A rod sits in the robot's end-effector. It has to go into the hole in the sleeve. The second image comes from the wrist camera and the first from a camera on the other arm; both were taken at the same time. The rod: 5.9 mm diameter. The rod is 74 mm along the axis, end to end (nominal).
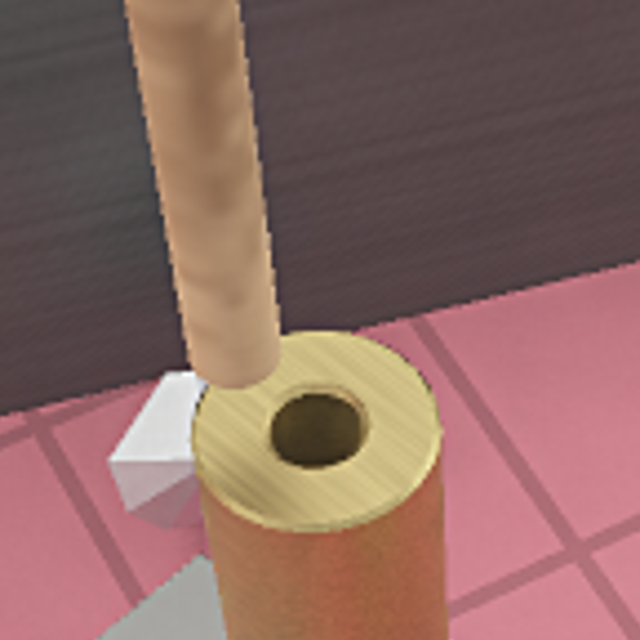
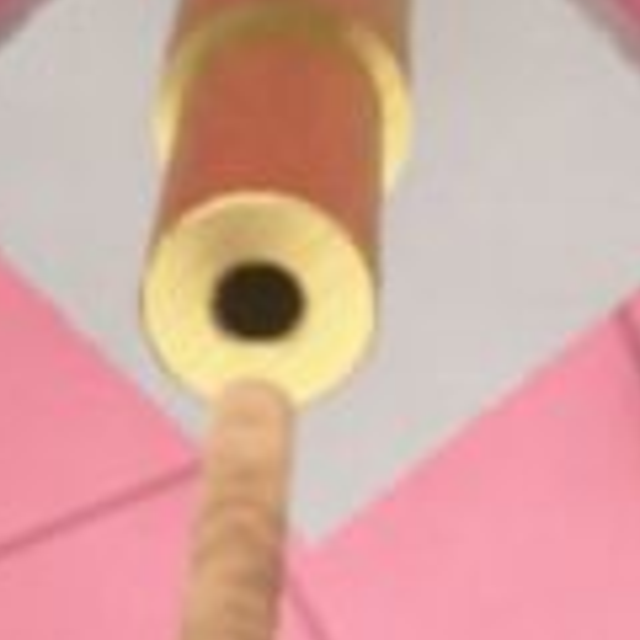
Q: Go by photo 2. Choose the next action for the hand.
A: Shift the rod 0.5 mm to the left and 4.4 mm toward the viewer. Then push it straight in.
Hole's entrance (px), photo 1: (315, 425)
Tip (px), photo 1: (235, 352)
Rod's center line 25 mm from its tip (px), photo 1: (188, 46)
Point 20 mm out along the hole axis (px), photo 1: (290, 209)
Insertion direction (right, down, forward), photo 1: [0.01, 0.49, 0.87]
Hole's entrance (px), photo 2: (258, 307)
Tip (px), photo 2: (253, 414)
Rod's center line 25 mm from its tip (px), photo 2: (231, 604)
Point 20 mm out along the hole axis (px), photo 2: (242, 440)
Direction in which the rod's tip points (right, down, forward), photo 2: [0.12, -0.47, 0.87]
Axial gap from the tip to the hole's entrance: 7.6 mm
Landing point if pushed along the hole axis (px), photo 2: (259, 365)
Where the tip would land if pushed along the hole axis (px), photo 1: (247, 428)
